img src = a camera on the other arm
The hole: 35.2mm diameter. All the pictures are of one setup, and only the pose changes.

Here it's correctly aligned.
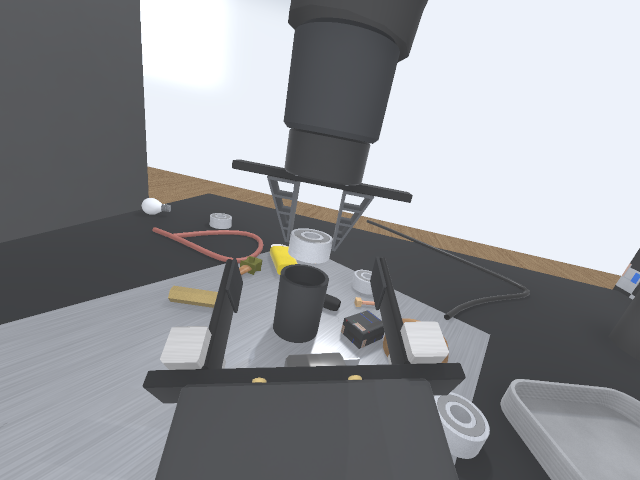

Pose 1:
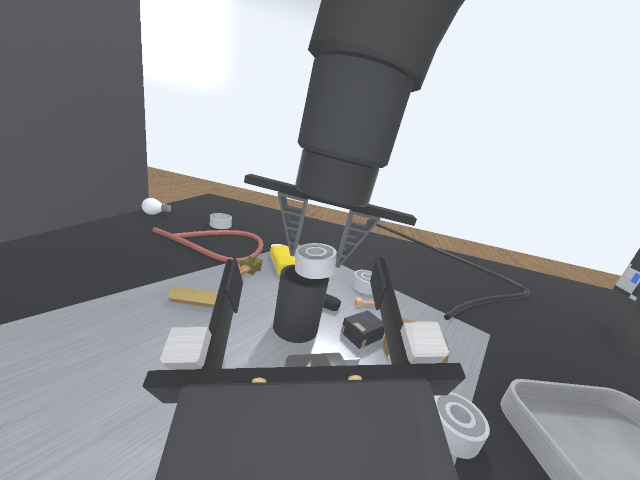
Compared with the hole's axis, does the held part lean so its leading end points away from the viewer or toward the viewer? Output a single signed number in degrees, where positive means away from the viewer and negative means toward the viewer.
+3.0

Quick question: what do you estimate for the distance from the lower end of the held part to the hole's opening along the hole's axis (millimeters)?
7 mm

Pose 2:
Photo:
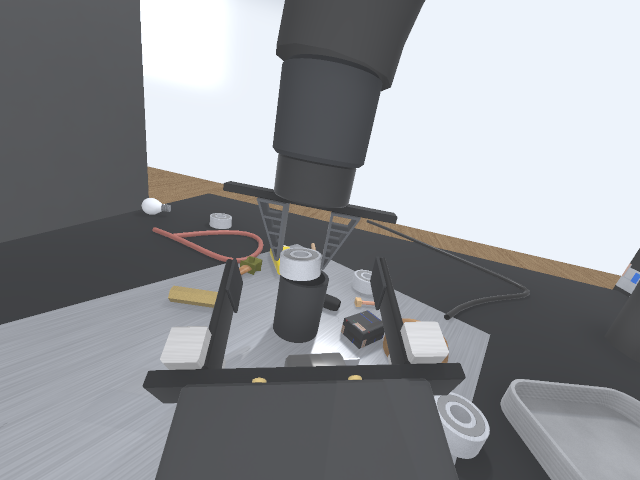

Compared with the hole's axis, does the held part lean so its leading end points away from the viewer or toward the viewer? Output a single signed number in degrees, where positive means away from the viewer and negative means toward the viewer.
-3.2

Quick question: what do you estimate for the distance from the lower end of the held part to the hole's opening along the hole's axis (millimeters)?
2 mm

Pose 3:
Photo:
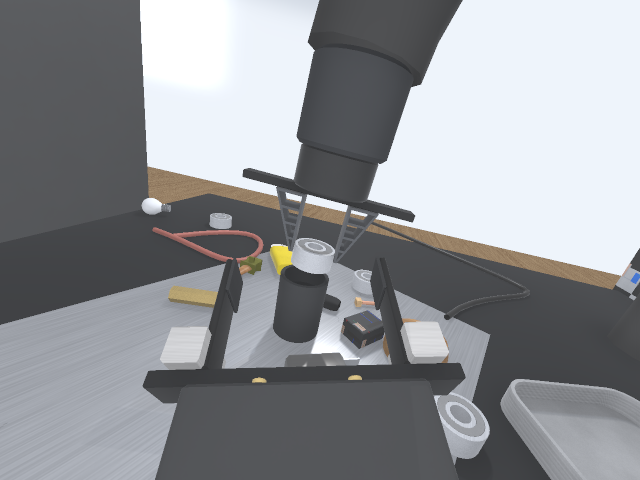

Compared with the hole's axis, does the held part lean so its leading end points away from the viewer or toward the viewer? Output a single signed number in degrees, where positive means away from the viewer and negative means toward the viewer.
+0.2

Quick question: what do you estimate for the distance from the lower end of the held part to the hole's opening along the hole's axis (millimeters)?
10 mm

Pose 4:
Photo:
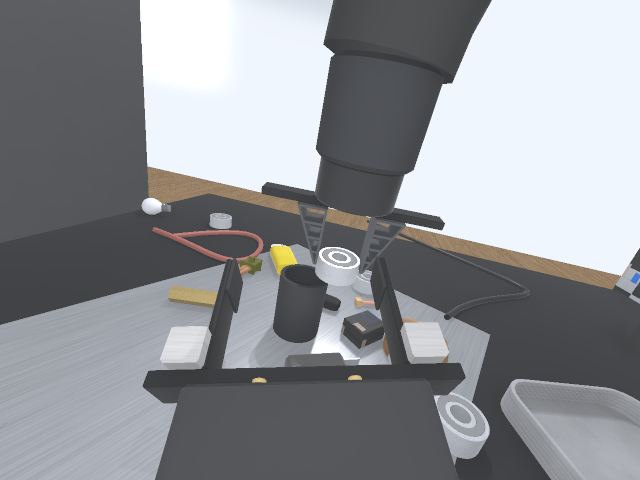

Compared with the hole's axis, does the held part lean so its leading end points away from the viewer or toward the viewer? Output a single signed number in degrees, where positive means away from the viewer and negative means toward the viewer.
+6.2

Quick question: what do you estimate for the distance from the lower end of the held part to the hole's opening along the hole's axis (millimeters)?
8 mm

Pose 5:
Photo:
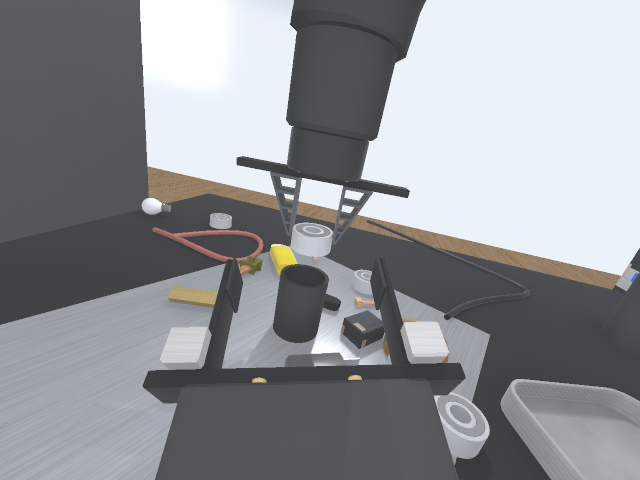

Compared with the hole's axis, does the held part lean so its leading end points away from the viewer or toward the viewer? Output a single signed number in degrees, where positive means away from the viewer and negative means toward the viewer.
+2.9

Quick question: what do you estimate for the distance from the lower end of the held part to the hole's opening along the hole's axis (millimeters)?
22 mm

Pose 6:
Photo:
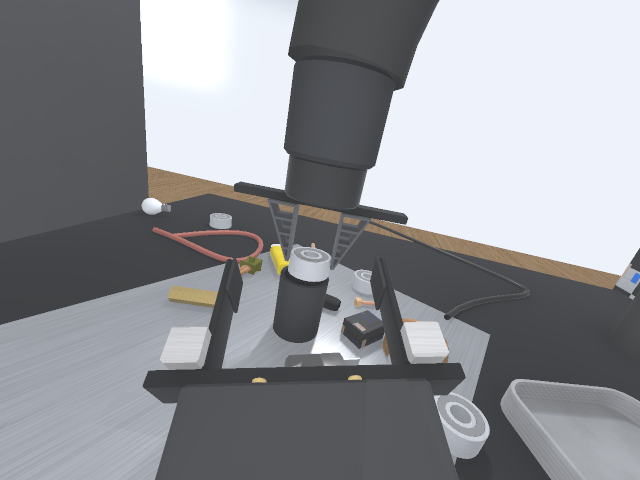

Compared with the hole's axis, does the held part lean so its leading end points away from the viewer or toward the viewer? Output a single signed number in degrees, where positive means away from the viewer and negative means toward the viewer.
-1.8

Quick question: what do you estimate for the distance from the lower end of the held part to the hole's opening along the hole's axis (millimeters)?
3 mm

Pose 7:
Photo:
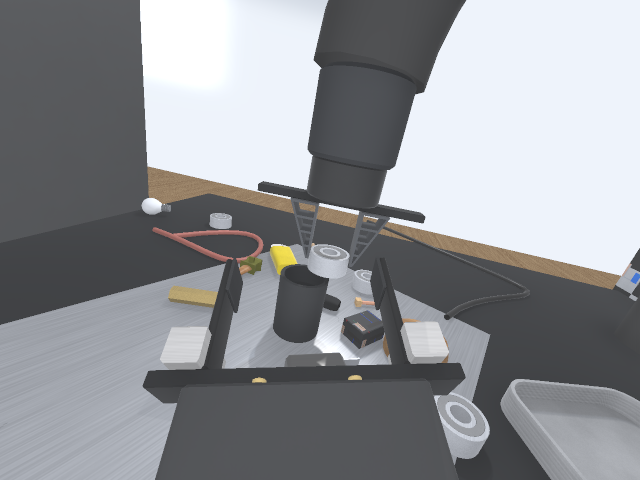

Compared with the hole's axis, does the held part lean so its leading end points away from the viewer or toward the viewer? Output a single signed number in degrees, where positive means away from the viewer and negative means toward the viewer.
0.0

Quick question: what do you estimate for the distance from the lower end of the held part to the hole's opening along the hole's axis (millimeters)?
5 mm
